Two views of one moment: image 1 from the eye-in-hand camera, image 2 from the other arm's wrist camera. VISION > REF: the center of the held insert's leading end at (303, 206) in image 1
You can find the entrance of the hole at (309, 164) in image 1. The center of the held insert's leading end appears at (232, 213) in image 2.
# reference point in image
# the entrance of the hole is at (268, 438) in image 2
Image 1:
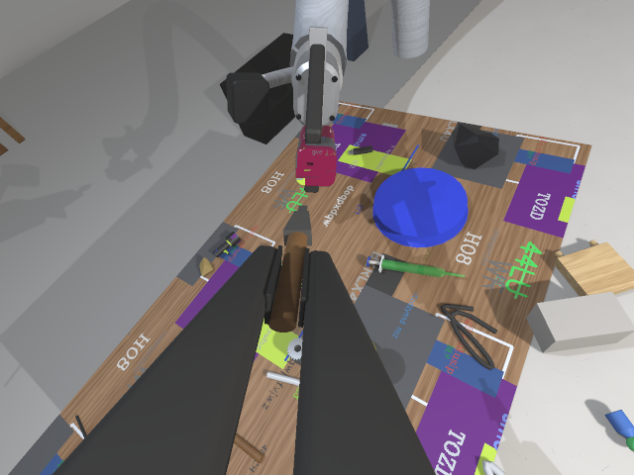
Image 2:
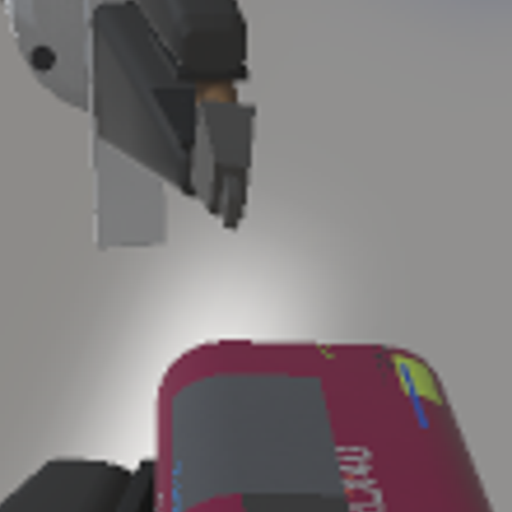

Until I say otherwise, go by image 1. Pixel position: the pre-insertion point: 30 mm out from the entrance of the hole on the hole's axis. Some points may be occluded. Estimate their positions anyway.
(307, 184)
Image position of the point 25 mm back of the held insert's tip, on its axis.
(298, 235)
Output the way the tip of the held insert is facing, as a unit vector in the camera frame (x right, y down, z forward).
[0.04, -0.52, 0.85]
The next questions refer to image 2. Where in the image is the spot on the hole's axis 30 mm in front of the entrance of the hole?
(250, 308)
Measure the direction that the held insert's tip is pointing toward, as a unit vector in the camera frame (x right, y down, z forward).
[0.15, 0.46, -0.88]
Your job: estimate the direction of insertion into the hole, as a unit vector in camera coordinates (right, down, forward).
[0.14, 0.43, -0.89]
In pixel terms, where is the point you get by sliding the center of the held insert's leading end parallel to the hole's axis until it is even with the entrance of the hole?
(260, 424)
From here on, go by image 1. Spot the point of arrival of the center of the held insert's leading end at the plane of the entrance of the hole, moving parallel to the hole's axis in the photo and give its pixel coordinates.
(307, 163)
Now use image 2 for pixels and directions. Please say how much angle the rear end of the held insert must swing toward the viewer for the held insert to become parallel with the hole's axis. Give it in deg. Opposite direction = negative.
-2
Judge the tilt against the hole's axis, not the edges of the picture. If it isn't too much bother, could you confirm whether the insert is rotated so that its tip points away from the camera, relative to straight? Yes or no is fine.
Yes
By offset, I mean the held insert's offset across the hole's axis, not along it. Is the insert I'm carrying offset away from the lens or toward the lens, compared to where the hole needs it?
It's offset toward the lens.
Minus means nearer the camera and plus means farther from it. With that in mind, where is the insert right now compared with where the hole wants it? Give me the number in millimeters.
-1.3 mm
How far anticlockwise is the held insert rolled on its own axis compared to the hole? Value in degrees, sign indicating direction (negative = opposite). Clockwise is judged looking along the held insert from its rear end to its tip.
4
